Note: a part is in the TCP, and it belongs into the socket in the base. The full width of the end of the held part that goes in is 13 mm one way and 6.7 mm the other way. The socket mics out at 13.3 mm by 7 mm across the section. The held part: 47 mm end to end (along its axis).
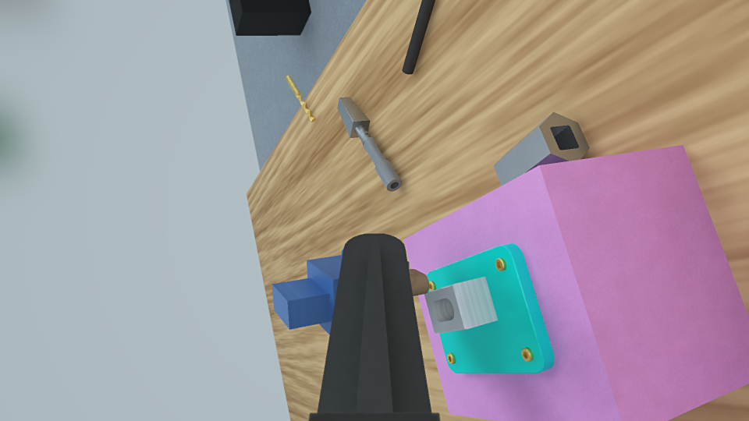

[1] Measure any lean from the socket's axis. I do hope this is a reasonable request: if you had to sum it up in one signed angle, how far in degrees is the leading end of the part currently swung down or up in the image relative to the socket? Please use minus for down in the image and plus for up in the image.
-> -3°
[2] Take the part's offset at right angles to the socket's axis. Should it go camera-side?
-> Yes.
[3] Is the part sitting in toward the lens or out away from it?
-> out
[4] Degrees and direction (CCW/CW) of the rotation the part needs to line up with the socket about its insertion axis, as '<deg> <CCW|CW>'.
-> 24 CCW
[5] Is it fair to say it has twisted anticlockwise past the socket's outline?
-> No
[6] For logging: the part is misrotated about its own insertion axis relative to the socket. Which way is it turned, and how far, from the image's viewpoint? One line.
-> clockwise 24 degrees
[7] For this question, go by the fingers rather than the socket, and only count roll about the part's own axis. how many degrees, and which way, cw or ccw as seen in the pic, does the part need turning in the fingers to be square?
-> 17° cw
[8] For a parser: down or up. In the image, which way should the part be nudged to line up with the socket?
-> down
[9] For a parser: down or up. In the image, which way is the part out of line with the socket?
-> up
